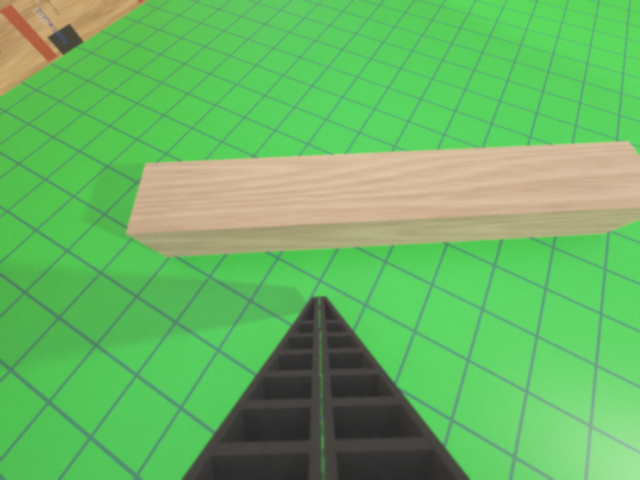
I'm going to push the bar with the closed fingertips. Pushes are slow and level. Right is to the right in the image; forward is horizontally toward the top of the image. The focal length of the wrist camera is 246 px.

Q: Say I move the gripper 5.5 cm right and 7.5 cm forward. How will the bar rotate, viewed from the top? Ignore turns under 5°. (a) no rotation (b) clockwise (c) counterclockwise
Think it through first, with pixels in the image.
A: The push goes from (319, 306) to (411, 178).
In the image, it goes mostly up.
The center of mass is at (390, 200). Projected to the push's height, it's at (387, 208).
The push's line passes through the center of mass.
Pushing up, through the center of mass, slides it with almost no turn.
Answer: a
